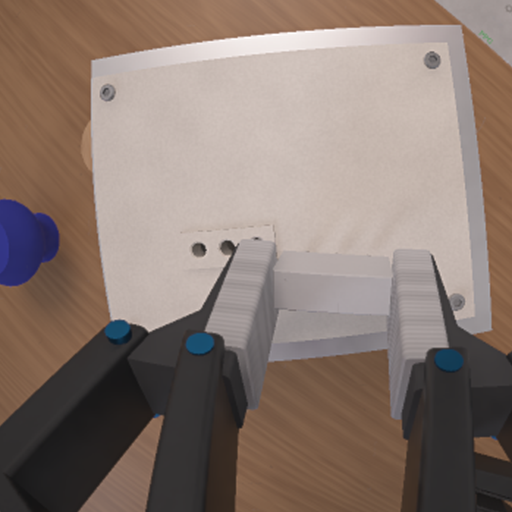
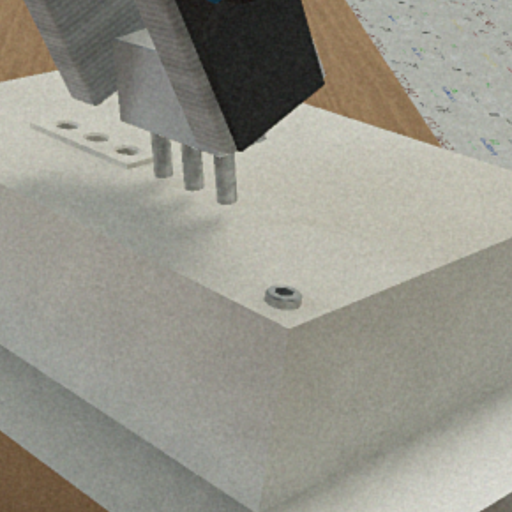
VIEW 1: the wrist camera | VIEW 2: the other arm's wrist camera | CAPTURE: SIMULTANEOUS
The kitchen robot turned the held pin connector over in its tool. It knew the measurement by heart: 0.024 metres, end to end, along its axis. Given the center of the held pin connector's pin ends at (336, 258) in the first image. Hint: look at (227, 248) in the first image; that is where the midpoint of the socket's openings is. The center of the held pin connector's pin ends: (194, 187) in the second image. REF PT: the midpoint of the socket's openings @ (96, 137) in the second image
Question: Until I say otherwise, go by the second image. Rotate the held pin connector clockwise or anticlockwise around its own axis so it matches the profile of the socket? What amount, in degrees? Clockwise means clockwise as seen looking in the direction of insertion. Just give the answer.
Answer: anticlockwise, 9°

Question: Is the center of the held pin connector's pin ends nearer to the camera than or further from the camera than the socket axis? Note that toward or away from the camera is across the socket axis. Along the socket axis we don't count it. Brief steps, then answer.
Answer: The second image: leading end at (194, 187), socket at (96, 137)
The first image: leading end at (336, 258), socket at (227, 248)
Let g be the gap along the axis, d the offset away from the second image's camera, and s the offset to the right in the second image
s ≈ 17.4 mm
In the second image it looks -7.0 mm out along the axis: 0.94 g + 0.33 d - 0.01 s = -7.0
In the first image it looks 17.6 mm across the axis (down is positive): -0.96 d - 0.28 s = 17.6
Solving: g = 1.0 mm, d = -23.4 mm
Answer: nearer

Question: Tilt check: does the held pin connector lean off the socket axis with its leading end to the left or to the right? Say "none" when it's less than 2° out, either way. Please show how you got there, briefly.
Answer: Leading end at (194, 187)
10 mm back along its center line: (189, 130)
If it were straight, that would be at (201, 129)
The difference has a component of 11.6 px to the left
At about 6.44 px/mm, that's 11.6 / 6.44 = 1.8 mm
Its rear end leans asin(1.8 / 10) = 10° that way, so its leading end points to the right
Answer: right

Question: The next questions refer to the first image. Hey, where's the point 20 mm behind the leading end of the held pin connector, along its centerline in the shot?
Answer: (332, 286)

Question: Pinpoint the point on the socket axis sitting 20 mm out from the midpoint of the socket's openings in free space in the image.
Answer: (209, 259)

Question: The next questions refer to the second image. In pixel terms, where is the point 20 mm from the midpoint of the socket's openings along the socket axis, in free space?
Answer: (105, 30)

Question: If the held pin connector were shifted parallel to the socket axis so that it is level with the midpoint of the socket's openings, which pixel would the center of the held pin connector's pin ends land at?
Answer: (193, 193)

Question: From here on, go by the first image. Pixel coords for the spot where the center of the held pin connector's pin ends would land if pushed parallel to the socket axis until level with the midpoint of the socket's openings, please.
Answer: (336, 258)
